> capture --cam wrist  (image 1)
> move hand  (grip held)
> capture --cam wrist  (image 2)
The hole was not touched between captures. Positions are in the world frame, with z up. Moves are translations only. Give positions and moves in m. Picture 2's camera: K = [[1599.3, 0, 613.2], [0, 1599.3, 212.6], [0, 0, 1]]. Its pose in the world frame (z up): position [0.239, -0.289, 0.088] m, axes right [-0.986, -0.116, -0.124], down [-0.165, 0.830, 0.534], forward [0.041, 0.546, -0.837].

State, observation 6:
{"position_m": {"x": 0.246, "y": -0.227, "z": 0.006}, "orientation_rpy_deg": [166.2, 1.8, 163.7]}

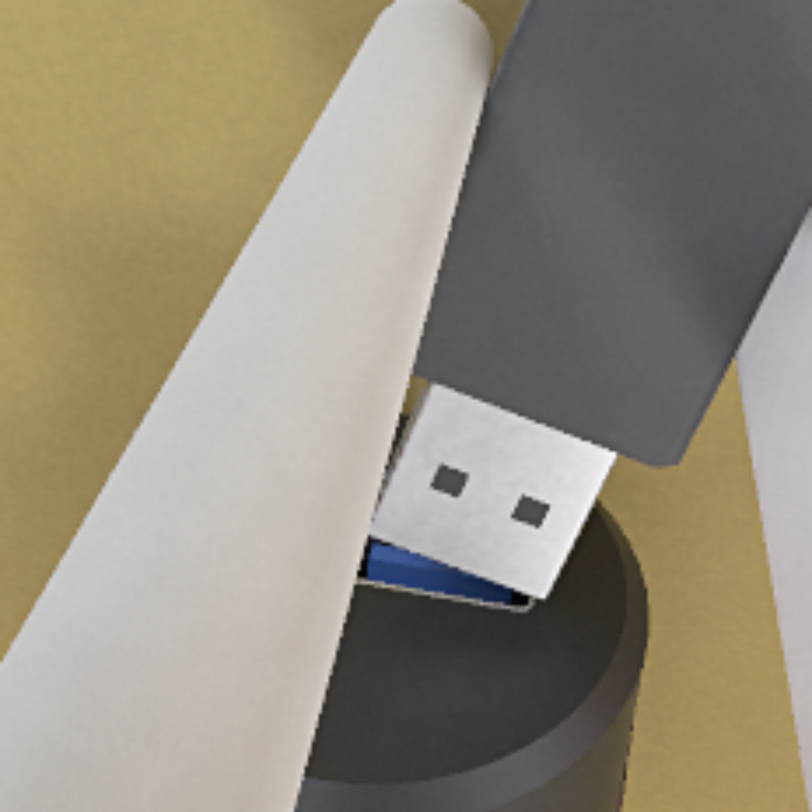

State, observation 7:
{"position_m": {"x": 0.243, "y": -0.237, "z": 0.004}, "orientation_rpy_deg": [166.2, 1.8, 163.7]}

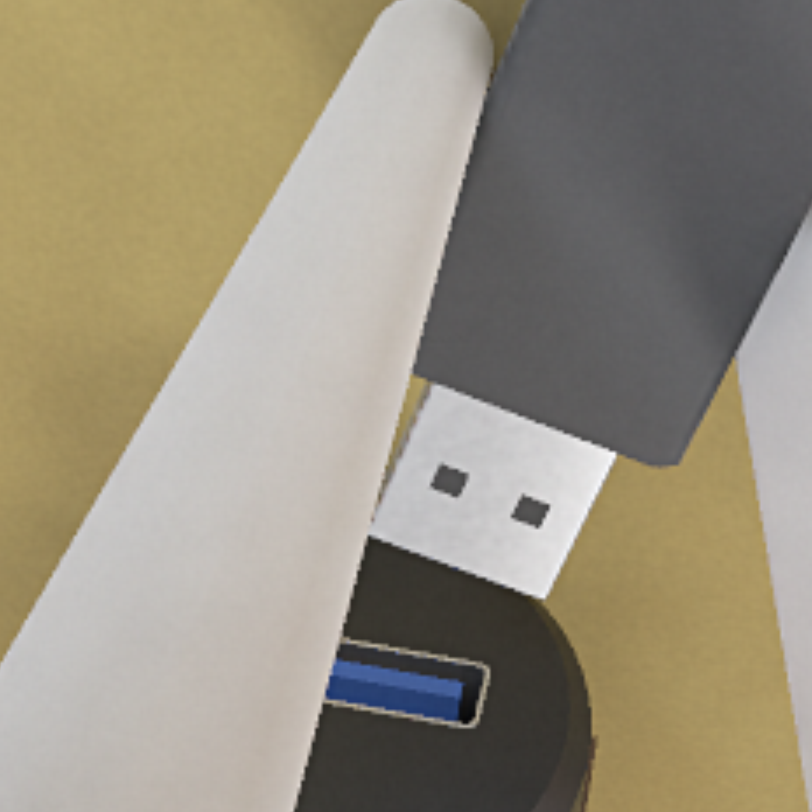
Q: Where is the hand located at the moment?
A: {"x": 0.243, "y": -0.237, "z": 0.004}

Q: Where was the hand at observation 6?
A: {"x": 0.246, "y": -0.227, "z": 0.006}

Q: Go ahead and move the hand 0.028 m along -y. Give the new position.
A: {"x": 0.243, "y": -0.265, "z": 0.004}

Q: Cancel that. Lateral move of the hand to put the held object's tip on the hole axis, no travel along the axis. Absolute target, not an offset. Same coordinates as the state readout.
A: {"x": 0.247, "y": -0.237, "z": 0.003}
